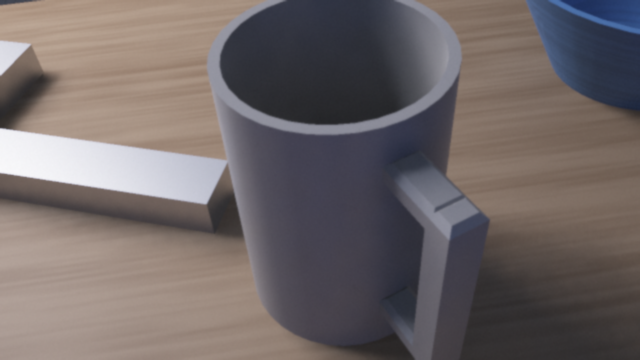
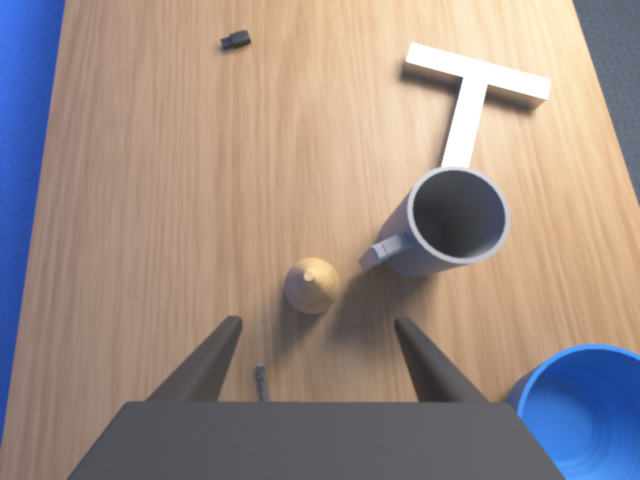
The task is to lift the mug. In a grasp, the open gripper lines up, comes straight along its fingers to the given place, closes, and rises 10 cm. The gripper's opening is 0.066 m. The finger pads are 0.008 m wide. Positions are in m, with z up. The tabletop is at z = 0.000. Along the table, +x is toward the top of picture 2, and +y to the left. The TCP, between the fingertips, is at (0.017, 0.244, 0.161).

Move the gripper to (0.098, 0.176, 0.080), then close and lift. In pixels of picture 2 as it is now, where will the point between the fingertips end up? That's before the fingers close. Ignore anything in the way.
(406, 206)

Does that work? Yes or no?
Yes
